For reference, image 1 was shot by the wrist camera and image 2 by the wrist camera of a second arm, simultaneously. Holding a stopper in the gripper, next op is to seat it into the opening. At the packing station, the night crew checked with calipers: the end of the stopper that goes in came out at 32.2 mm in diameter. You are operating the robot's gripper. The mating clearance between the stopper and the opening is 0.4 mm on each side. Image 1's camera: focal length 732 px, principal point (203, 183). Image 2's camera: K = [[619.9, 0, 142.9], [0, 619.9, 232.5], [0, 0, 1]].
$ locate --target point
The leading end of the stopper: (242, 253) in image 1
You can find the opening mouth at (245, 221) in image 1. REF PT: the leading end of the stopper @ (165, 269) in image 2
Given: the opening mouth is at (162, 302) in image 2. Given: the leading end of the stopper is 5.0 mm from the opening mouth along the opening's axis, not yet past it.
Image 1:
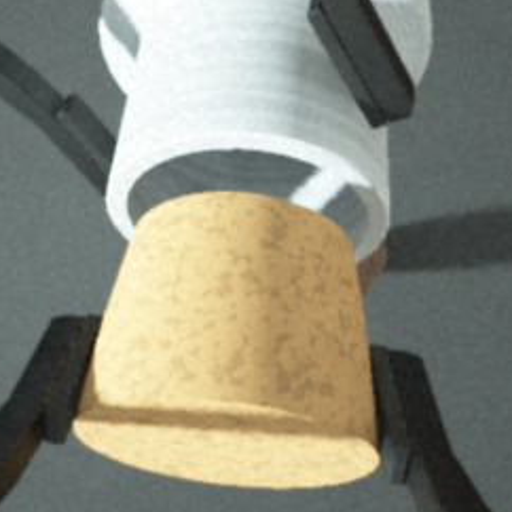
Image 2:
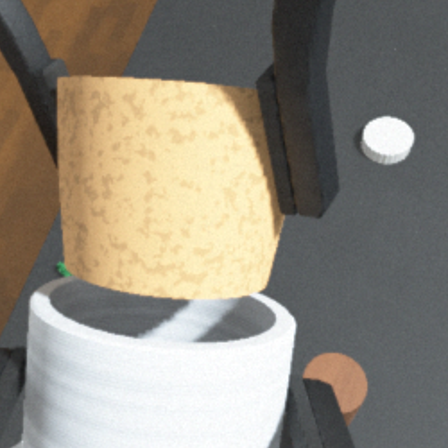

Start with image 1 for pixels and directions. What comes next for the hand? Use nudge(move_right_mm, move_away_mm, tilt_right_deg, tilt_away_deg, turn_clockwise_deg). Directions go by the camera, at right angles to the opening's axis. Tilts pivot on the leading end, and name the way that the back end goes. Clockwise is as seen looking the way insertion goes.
nudge(0.0, 0.0, 0, 0, 0)
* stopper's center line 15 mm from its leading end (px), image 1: (231, 361)
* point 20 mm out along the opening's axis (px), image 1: (231, 361)
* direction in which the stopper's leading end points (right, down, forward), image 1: [0.11, -0.82, 0.56]
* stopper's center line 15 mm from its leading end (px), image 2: (175, 166)
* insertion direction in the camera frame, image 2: [-0.08, 0.98, 0.17]
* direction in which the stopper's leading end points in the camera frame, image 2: [-0.08, 0.98, 0.17]
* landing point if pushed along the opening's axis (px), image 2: (162, 302)
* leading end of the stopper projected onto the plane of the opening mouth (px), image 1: (245, 221)
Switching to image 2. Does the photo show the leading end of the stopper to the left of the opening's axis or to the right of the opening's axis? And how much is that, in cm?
0.0 cm
